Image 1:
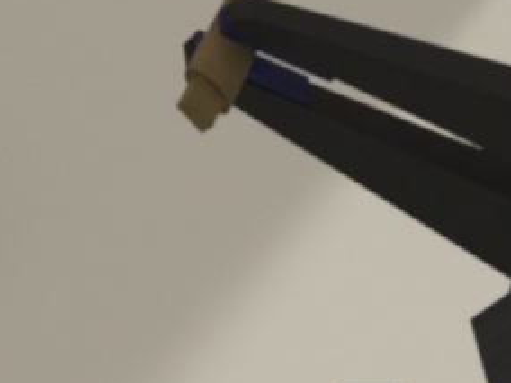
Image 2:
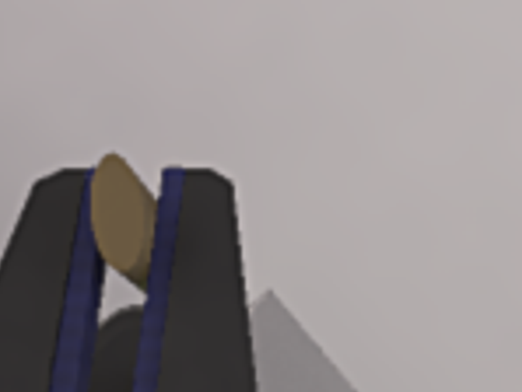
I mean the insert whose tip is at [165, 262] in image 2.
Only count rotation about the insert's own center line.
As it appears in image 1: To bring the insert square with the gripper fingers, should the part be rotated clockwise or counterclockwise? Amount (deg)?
counterclockwise, 9°

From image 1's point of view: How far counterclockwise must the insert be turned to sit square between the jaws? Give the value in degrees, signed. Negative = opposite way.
9
